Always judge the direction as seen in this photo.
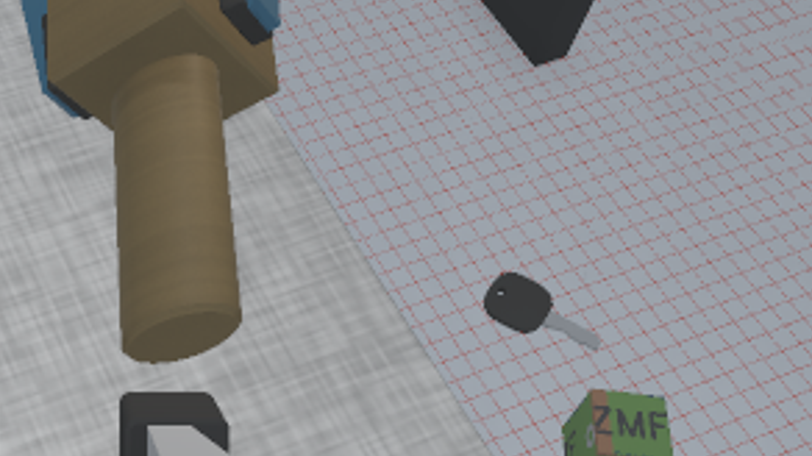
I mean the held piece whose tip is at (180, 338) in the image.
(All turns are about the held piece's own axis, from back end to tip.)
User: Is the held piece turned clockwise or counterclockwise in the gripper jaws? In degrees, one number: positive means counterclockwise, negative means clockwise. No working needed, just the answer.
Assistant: 7

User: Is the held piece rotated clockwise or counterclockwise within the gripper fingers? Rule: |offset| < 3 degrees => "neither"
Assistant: Counterclockwise
